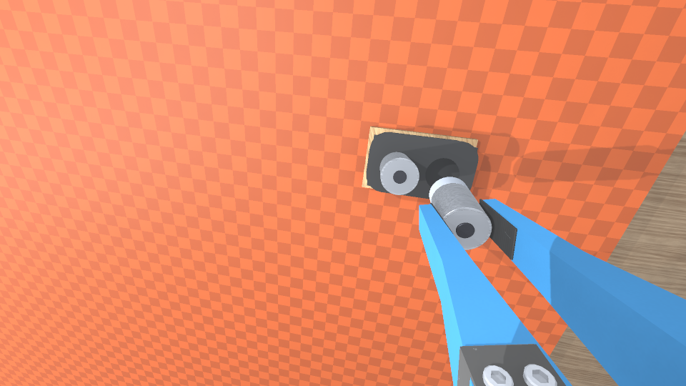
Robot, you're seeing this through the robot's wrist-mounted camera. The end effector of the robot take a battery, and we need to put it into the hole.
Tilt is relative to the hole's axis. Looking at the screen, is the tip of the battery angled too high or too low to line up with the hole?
Too high

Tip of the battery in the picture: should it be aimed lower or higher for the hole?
lower

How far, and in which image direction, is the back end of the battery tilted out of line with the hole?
4.4° to the left

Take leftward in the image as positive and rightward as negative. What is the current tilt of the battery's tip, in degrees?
-4.4°

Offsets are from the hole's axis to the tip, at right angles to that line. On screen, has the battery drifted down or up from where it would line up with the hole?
Down

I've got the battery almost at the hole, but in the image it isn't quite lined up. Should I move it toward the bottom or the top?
top

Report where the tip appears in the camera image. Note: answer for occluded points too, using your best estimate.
[448, 194]

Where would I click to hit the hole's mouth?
[442, 174]

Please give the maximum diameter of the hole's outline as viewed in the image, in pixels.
35

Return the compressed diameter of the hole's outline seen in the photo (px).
32

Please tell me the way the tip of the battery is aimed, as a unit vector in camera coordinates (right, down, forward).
[0.20, -0.38, 0.90]

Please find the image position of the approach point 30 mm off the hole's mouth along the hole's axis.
[453, 182]

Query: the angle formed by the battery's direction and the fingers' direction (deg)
8.8

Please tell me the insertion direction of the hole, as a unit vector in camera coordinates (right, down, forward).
[0.13, -0.26, 0.96]

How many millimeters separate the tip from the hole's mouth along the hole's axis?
Unclear at this size: probably 17 to 40 mm. A closer look would help.

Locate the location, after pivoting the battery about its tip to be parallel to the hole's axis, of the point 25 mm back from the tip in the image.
[459, 204]
